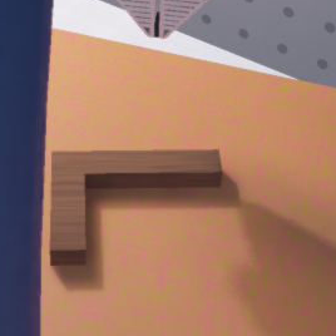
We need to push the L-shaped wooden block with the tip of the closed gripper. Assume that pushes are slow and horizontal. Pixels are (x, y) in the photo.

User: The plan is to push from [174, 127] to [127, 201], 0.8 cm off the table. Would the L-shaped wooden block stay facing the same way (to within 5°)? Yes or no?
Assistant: No
